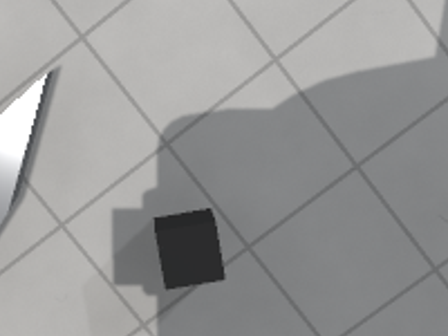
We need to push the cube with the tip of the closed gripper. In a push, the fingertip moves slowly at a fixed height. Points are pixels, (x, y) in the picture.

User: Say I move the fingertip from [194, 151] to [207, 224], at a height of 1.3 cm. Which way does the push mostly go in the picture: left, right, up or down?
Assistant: down

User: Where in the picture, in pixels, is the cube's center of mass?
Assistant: [188, 248]

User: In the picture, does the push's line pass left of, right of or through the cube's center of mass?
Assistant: Right of it

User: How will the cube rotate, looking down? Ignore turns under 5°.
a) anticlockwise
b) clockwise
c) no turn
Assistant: b
